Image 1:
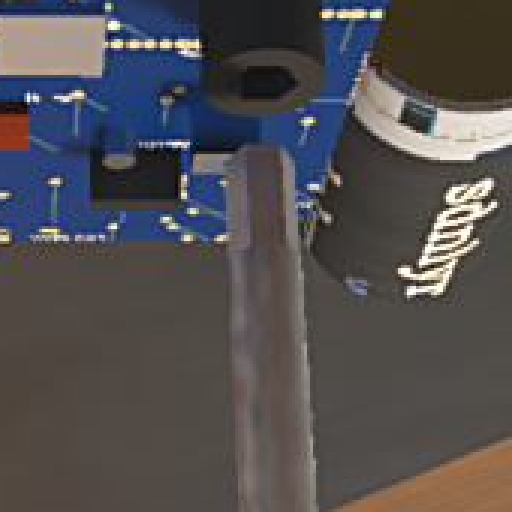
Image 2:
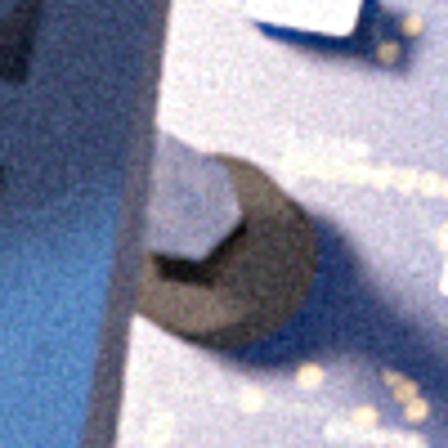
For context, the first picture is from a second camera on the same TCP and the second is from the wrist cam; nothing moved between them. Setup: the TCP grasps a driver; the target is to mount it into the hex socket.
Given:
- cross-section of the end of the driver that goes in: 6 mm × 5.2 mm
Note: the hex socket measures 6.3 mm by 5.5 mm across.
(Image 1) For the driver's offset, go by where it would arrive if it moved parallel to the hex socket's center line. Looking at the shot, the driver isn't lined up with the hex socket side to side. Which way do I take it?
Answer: Right
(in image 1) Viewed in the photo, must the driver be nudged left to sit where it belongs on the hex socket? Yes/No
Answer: No
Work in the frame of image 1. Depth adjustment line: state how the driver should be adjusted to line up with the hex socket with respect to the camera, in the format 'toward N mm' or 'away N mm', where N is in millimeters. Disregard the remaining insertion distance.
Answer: toward 0.7 mm
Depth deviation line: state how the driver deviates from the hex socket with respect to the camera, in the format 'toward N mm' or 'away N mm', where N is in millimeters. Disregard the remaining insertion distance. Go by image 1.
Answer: away 0.7 mm
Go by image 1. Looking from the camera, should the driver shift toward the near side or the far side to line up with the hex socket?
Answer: Near side
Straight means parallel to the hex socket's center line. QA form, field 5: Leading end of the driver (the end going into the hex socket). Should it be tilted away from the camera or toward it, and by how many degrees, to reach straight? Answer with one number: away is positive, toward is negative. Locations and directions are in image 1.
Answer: -3°
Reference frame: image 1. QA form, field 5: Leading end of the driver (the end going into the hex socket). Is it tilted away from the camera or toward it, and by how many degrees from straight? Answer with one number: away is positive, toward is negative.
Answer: 3°
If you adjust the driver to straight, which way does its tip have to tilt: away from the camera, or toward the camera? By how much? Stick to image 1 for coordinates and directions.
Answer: Toward the camera, 3 degrees
